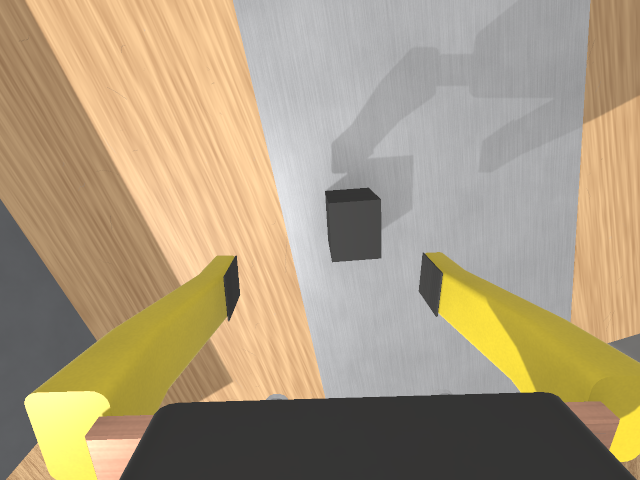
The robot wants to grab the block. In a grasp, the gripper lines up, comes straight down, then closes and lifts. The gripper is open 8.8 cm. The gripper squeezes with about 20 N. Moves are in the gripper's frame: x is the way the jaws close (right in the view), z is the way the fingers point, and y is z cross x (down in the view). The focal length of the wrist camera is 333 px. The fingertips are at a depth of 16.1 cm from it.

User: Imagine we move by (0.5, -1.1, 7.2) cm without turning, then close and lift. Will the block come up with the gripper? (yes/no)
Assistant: yes

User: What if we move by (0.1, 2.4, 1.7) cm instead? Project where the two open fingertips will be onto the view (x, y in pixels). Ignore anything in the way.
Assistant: (250, 302) and (408, 299)

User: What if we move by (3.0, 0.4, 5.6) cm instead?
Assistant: (303, 244) and (437, 242)

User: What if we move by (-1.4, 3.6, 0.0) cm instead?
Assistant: (217, 340) and (387, 336)

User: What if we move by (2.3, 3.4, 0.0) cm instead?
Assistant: (288, 335) and (457, 331)
